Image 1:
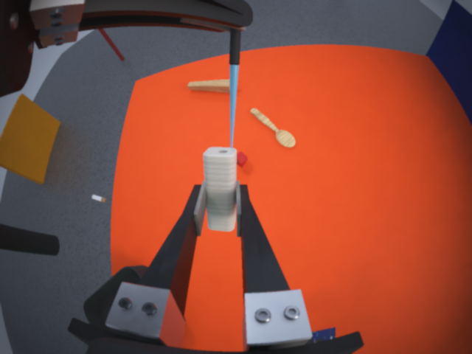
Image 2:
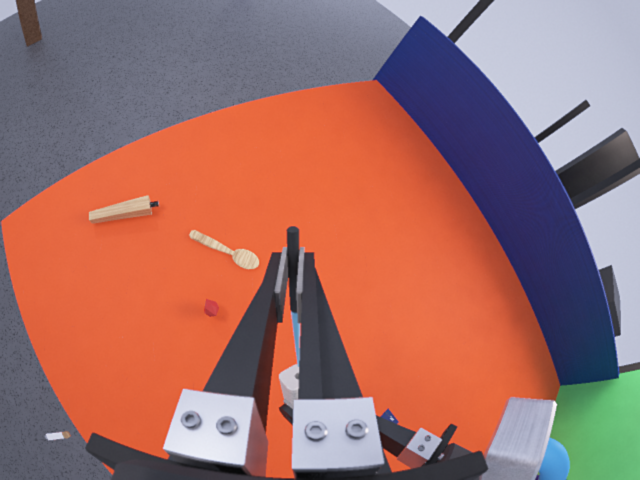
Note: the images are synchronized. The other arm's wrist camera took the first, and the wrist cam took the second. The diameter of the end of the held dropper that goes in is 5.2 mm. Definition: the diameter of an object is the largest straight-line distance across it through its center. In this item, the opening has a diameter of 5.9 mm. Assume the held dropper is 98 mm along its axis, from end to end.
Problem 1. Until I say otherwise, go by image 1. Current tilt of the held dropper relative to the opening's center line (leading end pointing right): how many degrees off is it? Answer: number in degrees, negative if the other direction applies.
-1
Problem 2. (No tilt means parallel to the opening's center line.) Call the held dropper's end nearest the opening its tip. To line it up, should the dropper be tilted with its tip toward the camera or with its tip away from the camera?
Tilt it 2° with its tip toward the camera.
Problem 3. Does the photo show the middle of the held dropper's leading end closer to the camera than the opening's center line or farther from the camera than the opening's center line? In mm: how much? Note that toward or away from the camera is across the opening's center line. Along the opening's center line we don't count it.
Farther, 6 mm
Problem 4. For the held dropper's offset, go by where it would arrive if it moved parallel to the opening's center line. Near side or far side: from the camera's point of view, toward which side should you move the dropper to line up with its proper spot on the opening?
Near side
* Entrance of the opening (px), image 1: (222, 151)
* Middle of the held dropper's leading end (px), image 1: (231, 148)
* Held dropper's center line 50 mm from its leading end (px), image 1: (234, 65)
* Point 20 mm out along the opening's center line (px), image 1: (222, 117)
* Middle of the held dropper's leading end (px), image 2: (298, 366)
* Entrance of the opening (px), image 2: (299, 376)
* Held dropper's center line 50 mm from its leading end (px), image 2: (295, 310)
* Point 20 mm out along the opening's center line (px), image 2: (296, 356)
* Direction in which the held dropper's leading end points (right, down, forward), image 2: [-0.02, 0.90, 0.43]
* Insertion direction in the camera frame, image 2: [0.02, 0.90, 0.43]
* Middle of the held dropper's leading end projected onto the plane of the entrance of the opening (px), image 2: (298, 366)
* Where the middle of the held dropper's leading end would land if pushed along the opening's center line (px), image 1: (231, 148)
